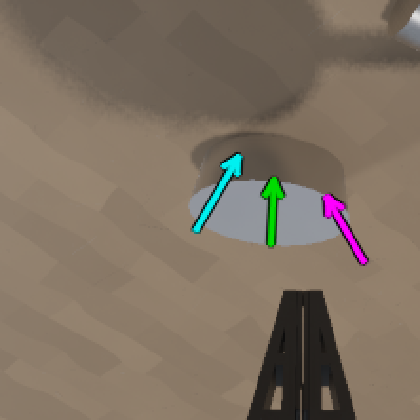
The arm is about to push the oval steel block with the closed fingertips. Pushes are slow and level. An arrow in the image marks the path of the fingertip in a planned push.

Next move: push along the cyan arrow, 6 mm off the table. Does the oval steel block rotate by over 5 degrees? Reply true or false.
true
